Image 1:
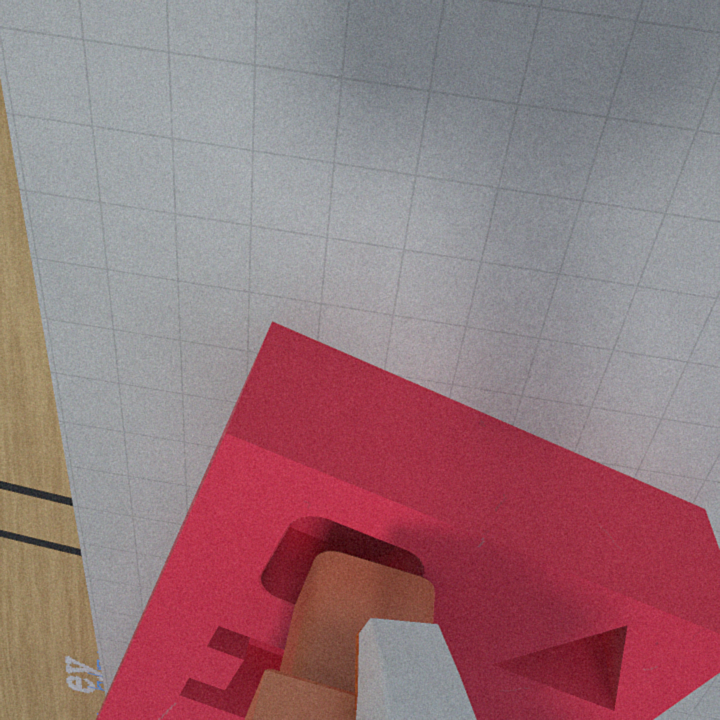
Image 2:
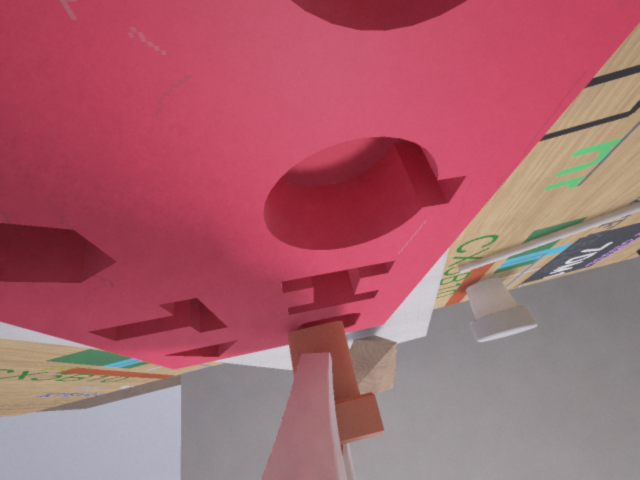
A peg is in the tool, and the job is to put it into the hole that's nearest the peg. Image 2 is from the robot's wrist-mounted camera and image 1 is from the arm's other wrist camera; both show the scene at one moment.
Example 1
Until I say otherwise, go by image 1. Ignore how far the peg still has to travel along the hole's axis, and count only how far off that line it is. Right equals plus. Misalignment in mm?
4.7 mm

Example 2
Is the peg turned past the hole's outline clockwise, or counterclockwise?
counterclockwise

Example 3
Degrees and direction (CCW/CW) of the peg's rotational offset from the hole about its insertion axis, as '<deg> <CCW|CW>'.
7 CCW

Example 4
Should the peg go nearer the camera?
Yes

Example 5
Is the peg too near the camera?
No
